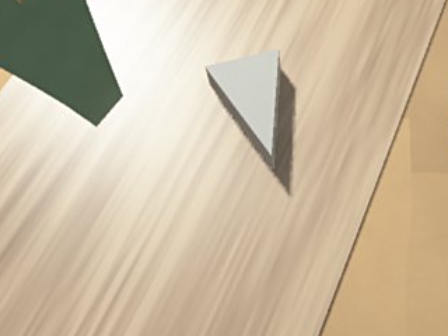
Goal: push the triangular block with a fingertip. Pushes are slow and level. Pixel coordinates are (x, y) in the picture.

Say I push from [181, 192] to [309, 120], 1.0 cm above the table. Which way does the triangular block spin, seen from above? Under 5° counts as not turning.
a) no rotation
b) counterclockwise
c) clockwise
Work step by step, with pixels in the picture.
In the picture, it goes mostly right.
The center of mass is at [252, 97].
The push's line passes below the center of mass.
Pushing right, below the center of mass, turns it counterclockwise.
Answer: b
